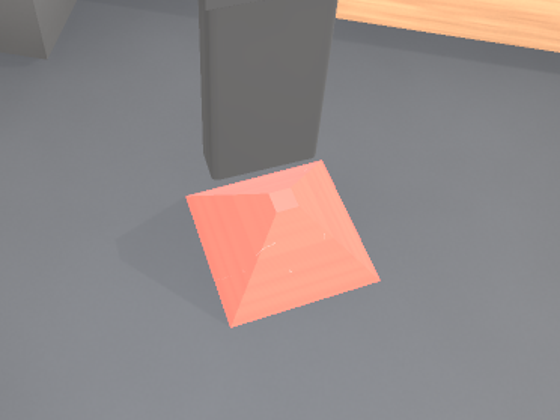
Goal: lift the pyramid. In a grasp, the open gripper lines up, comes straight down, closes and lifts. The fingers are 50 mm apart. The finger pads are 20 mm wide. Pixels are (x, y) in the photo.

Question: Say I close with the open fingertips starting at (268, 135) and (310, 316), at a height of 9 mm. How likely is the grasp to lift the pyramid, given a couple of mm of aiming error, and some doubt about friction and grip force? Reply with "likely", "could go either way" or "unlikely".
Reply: unlikely
